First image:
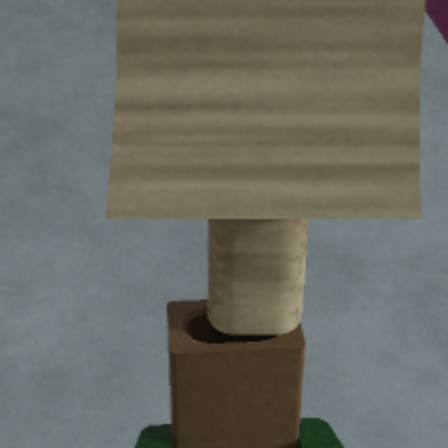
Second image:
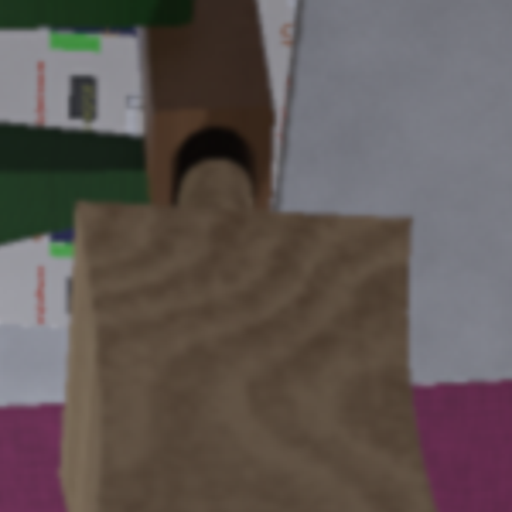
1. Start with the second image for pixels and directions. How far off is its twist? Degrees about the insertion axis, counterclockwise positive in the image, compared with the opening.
-5
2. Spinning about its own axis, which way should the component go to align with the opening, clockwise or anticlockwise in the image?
It should go anticlockwise.
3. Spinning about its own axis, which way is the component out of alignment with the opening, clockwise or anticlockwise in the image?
It's out clockwise.
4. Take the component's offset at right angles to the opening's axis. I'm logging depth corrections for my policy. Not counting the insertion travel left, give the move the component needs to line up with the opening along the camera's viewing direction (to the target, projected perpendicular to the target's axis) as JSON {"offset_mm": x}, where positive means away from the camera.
{"offset_mm": -2.3}
